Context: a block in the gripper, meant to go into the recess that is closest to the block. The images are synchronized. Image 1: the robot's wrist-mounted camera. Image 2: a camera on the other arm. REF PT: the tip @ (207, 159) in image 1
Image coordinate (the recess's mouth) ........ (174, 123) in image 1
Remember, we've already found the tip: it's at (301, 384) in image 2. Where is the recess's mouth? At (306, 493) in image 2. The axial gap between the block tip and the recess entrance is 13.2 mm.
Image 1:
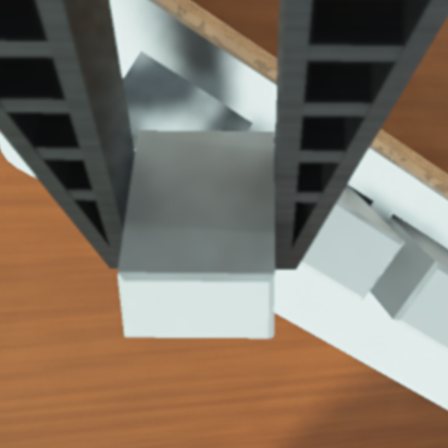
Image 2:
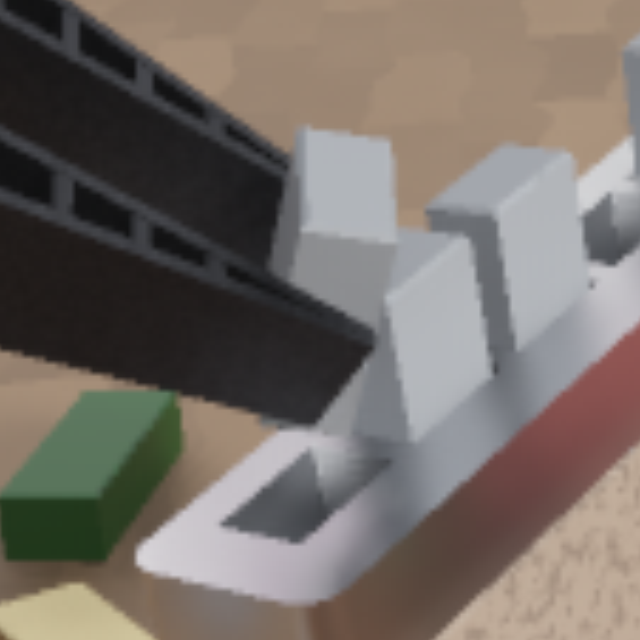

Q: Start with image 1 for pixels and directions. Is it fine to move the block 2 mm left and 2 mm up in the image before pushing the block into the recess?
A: No. Tilt the block's rear end 13 deg right and 21 deg up in the image, pivoting on its tip. Roll it 37 deg clockwise, as seen from its rear end. Then make that move, and guide it straight in.
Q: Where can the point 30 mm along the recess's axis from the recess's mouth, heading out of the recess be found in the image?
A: (213, 184)
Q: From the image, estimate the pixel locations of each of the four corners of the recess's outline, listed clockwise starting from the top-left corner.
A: (140, 50), (253, 122), (206, 192), (93, 124)
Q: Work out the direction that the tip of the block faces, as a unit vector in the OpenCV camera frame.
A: [-0.01, -0.68, 0.73]
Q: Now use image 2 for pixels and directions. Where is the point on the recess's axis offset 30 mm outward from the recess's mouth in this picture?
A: (257, 265)
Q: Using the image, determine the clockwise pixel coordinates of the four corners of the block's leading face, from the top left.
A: (261, 332), (338, 343), (342, 437), (263, 427)
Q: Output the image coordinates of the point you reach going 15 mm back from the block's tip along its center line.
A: (324, 283)
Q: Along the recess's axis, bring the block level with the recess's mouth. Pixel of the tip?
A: (321, 481)
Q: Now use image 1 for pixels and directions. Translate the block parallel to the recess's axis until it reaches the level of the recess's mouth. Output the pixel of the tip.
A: (191, 134)
